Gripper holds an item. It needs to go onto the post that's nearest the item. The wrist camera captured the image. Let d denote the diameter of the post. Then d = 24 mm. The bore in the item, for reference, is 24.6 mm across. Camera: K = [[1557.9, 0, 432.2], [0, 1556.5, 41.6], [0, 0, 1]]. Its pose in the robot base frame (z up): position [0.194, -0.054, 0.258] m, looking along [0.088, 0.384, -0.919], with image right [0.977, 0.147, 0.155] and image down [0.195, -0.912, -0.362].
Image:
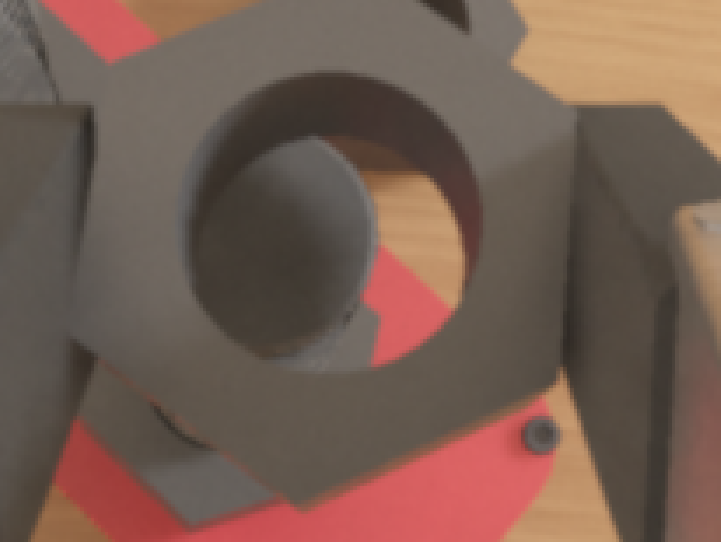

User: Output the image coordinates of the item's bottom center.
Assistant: (331, 264)
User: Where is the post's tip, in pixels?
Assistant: (260, 233)
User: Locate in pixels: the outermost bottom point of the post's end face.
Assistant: (255, 345)
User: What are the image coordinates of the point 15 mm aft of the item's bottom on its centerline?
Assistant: (330, 231)
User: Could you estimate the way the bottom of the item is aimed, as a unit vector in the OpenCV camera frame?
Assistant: [-0.06, 0.32, 0.95]
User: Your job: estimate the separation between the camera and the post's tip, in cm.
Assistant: 15.3 cm
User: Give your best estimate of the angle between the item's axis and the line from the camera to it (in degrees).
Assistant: 11
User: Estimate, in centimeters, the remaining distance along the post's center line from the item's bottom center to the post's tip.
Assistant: Can't tell exactly when looking along the axis: about 0.00 to 1.00 cm. A side view would help.
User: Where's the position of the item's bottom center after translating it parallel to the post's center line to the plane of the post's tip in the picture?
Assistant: (324, 281)
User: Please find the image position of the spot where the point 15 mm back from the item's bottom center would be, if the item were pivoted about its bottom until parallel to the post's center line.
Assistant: (348, 223)
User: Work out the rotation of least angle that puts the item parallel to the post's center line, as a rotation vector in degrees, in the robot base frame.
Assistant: [-4, 5, 0]
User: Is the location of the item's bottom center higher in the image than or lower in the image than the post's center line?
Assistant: Lower
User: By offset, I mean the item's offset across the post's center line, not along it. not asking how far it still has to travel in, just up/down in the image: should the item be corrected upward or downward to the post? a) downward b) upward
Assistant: b
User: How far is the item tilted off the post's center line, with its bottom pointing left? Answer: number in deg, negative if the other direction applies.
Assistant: -6
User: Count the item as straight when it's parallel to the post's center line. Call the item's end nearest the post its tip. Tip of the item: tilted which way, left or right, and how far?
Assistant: 6° to the right
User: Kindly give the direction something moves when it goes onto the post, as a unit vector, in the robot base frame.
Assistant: [0.00, 0.00, -1.00]
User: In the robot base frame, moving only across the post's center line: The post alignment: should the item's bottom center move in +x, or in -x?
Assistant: -x
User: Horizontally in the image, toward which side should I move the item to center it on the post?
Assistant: The left.
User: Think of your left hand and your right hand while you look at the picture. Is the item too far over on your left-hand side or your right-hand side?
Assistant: It's too far over on the right-hand side.
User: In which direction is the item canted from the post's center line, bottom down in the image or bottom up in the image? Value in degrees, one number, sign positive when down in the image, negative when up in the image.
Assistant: -3
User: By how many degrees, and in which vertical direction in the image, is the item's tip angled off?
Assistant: 3° up
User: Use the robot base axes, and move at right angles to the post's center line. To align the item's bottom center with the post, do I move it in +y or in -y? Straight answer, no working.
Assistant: +y
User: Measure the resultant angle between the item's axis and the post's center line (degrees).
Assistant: 6
